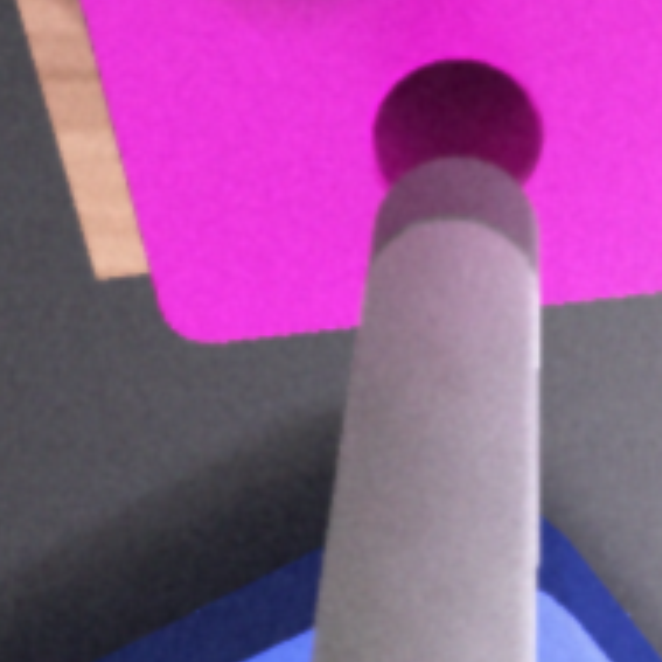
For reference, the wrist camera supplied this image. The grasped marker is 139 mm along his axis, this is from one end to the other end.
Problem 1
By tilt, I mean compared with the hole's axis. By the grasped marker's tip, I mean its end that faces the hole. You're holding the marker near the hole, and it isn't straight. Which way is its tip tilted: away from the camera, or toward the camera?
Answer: away

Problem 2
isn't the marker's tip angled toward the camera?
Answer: no

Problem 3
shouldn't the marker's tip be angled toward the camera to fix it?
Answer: yes

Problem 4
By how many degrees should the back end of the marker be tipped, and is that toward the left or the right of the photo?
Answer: 3°, toward the right.

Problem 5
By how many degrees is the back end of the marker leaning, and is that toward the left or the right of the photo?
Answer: 3°, toward the left.

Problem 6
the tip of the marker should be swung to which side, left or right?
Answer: left

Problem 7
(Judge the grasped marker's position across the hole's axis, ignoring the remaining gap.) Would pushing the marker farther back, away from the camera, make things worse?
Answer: Yes

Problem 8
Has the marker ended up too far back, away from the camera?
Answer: Yes

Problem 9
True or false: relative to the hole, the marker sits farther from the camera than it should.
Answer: True
